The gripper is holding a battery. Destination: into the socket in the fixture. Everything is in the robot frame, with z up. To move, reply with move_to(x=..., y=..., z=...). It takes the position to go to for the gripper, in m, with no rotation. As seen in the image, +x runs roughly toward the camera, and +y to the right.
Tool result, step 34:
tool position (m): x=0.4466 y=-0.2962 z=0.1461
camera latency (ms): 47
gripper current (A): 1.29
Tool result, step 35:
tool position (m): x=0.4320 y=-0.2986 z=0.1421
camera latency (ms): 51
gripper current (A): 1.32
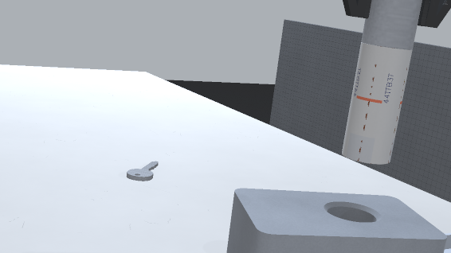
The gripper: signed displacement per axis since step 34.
x=-0.0146 y=-0.0024 z=-0.0040

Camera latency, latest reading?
51 ms

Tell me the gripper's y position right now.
-0.2986 m
